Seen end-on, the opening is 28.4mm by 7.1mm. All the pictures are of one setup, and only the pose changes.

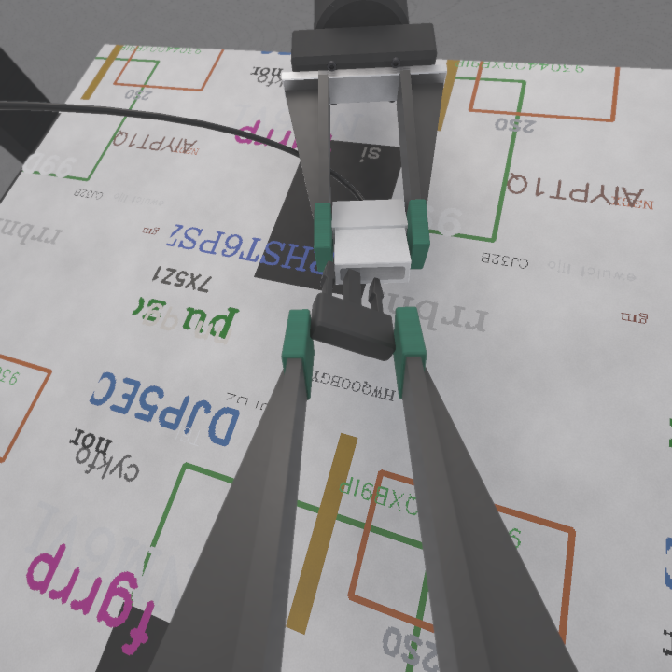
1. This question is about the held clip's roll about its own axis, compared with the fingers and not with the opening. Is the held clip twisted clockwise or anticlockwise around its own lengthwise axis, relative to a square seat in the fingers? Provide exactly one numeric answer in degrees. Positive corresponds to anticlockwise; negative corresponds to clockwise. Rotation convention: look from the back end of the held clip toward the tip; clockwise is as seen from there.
-24.3

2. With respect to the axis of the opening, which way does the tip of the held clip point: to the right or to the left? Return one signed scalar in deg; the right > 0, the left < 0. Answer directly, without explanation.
0.0

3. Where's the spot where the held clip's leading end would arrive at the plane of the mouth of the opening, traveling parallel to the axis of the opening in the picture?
(351, 273)

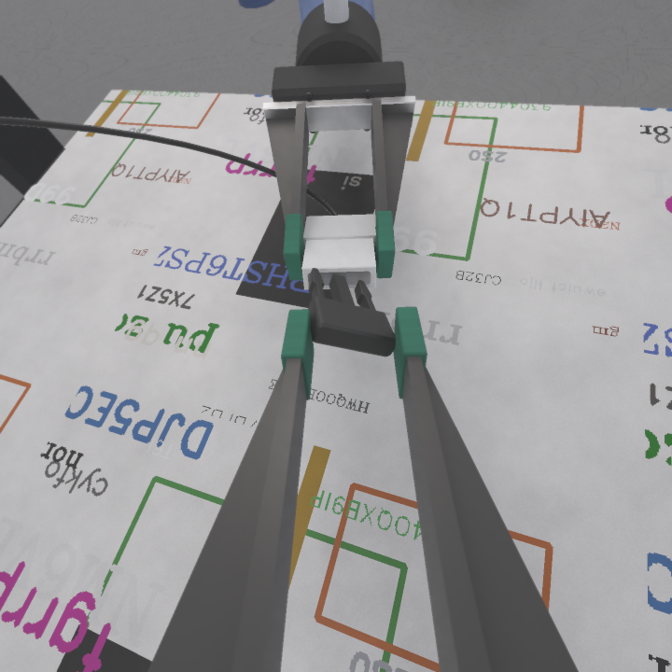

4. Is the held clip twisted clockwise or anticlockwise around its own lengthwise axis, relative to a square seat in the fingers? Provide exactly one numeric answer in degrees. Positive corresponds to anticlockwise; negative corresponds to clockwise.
-23.1

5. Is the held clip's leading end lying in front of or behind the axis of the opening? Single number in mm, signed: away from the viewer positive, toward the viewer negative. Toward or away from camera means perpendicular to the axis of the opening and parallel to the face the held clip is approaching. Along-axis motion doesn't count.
-2.0

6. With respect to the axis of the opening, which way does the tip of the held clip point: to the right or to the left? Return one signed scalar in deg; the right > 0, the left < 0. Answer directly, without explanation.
-9.8

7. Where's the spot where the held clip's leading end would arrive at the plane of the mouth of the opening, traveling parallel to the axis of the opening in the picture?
(336, 274)
